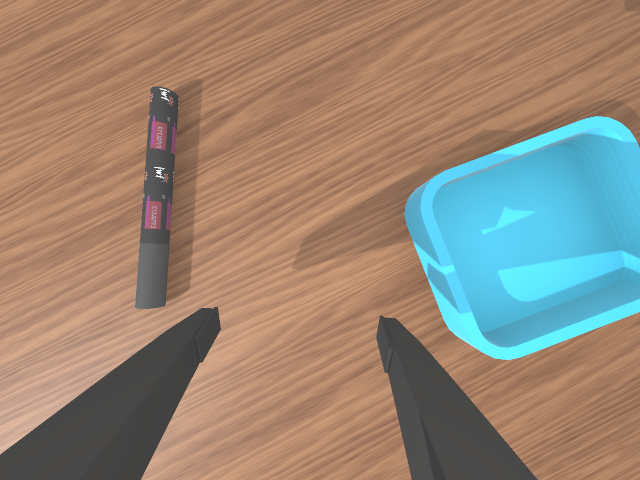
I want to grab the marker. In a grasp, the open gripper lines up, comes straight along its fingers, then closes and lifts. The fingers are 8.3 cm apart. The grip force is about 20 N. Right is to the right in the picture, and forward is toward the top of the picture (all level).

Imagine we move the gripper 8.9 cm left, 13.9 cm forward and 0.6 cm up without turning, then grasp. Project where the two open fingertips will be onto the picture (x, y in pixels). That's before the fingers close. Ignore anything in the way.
(53, 54) and (209, 61)

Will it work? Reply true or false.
false
